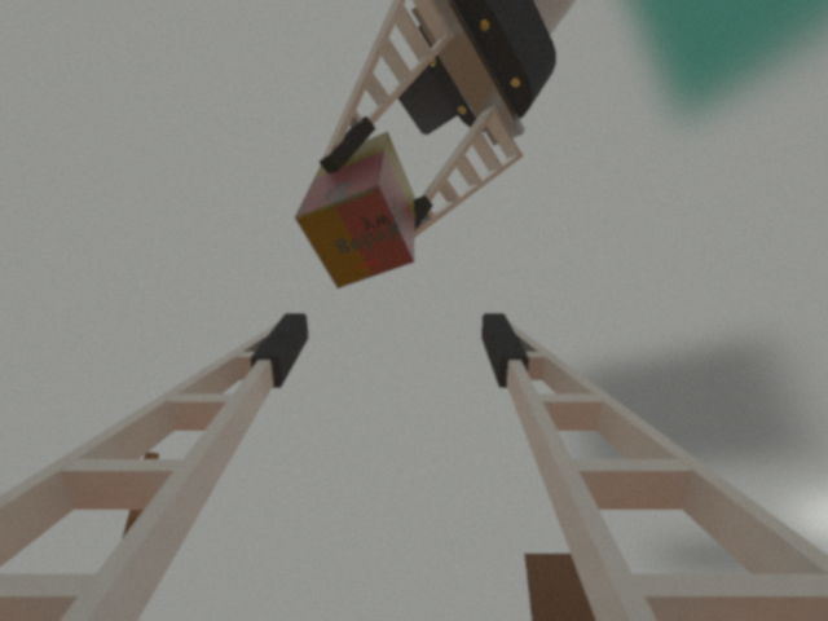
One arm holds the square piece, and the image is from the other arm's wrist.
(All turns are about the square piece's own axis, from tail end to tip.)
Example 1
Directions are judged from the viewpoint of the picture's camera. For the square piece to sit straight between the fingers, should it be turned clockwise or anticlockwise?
Anticlockwise
